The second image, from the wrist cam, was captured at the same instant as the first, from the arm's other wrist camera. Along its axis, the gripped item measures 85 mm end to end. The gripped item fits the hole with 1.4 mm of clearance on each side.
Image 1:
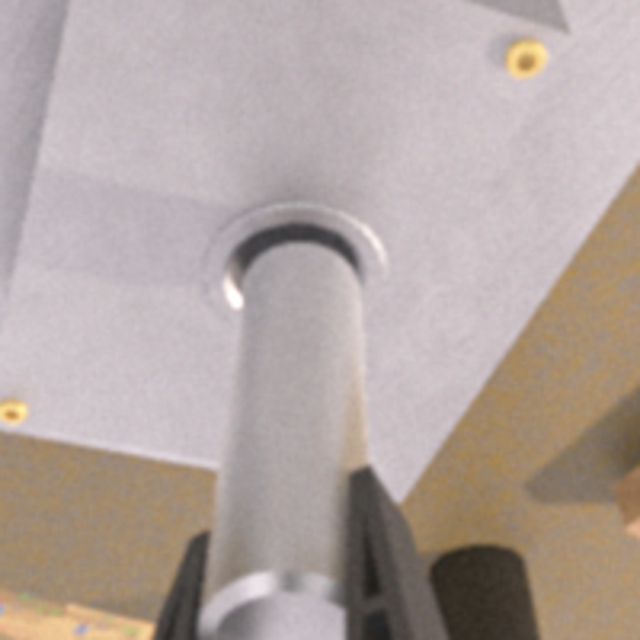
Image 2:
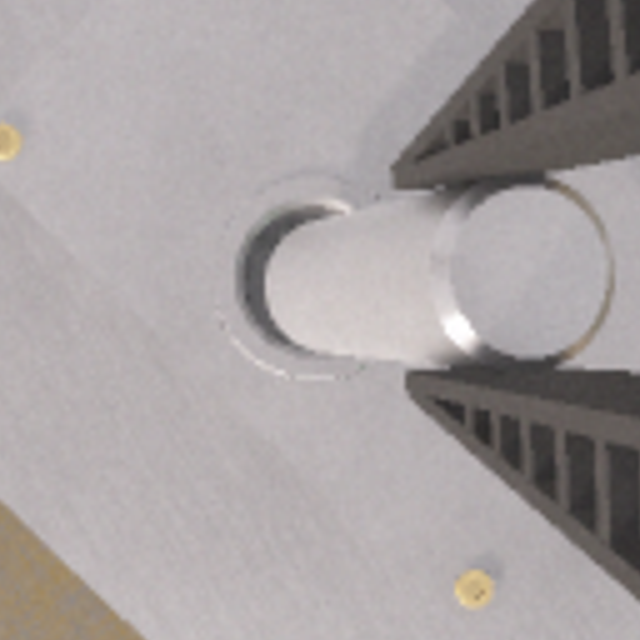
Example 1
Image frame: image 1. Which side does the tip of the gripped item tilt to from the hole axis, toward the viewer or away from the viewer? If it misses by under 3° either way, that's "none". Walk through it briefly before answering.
If it were straight, the gripped item would be seen about 43° from end-on
It's seen about 30° from end-on
Its tail end leans 43 - 30 = 13° toward the viewer, so its tip points away from the viewer
So: away
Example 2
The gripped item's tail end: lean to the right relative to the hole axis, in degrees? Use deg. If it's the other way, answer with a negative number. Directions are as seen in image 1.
-3
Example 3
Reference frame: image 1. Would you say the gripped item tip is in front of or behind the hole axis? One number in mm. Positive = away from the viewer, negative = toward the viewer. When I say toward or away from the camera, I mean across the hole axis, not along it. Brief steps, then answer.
Tip at (300, 291), hole at (294, 277)
Gap along the axis ≈ 6.8 mm
Pushed straight in, it lands at (299, 266)
Its miss has a component of 10.5 px toward the viewer
Scale that way ≈ 3.98 px/mm
Offset = 10.5 / 3.98 = 2.6 mm
So: -2.6
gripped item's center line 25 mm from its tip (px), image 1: (298, 367)
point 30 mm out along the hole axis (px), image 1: (300, 397)
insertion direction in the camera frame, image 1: [-0.04, -0.75, 0.66]
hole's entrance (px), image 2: (314, 277)
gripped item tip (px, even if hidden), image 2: (328, 286)
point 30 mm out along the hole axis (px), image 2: (316, 261)
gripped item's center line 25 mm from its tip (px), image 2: (371, 283)
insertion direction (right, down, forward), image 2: [-0.01, 0.06, 1.00]
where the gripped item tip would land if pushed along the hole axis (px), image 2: (327, 288)
